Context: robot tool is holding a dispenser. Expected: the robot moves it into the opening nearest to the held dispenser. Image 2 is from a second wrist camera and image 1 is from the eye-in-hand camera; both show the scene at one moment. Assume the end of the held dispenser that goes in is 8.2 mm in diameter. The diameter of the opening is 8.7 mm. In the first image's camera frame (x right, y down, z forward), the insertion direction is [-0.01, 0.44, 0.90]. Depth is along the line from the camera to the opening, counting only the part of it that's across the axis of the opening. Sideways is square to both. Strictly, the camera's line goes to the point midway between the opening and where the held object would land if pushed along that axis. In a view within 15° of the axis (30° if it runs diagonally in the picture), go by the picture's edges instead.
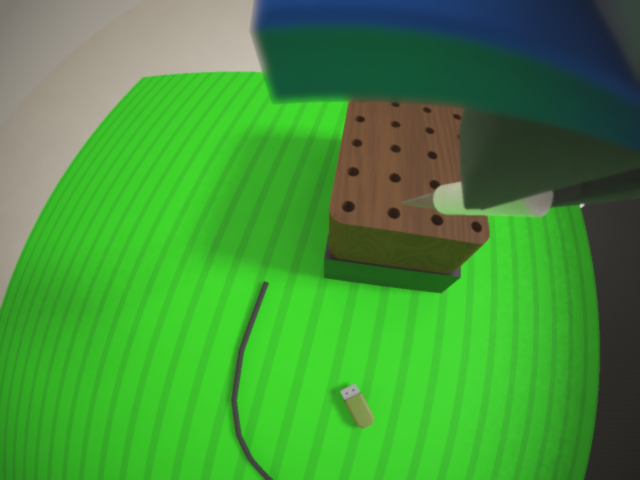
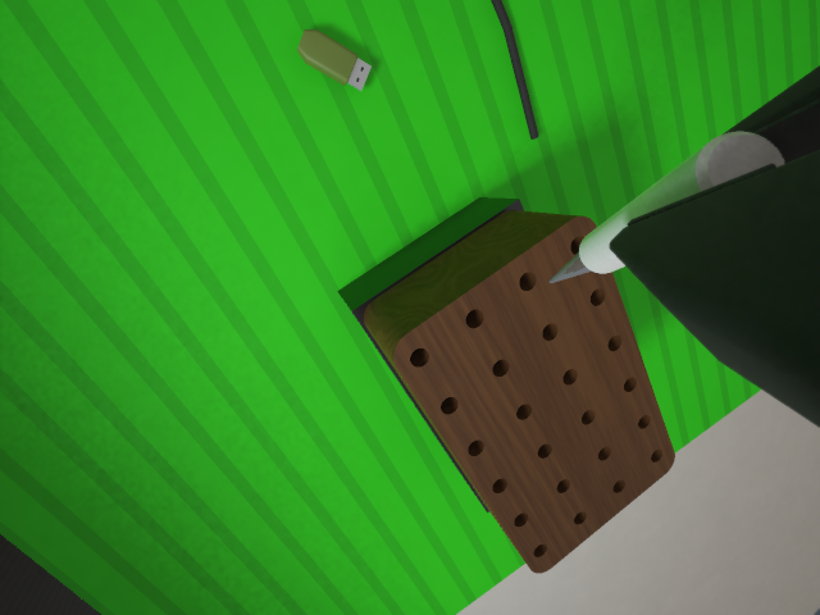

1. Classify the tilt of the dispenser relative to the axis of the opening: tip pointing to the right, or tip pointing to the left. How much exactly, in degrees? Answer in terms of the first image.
Left, 17 degrees
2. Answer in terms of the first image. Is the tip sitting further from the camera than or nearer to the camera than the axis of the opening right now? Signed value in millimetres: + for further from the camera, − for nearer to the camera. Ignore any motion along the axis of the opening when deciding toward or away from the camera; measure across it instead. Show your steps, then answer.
The first image: tip at [402, 203], opening at [393, 213]
The second image: tip at [551, 281], opening at [527, 281]
Let g be the gap along the axis, d the offset away from the first image's camera, and s the offset to the right in the first image
s ≈ 2.7 mm
In the first image it looks 7.0 mm out along the axis: 0.57 g + 0.82 d - 0.01 s = 7.0
In the second image it looks -3.1 mm across the axis (down is positive): 0.83 d + 0.56 s = -3.1
Solving: g = 20.3 mm, d = -5.6 mm
Final answer: -5.6
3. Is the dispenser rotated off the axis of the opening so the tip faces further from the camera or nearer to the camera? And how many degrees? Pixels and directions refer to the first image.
Further, 28 degrees
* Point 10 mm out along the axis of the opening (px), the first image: [397, 204]
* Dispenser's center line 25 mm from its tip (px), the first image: [419, 201]
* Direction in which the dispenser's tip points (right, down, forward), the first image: [-0.08, -0.10, 0.99]
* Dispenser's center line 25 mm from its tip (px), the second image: [570, 270]
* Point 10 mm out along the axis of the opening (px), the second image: [541, 286]
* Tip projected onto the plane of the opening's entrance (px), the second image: [520, 271]
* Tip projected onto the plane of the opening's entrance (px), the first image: [395, 221]
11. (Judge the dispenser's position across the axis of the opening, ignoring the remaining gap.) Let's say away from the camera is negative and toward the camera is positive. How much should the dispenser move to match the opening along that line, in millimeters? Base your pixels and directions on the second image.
-5.3 mm
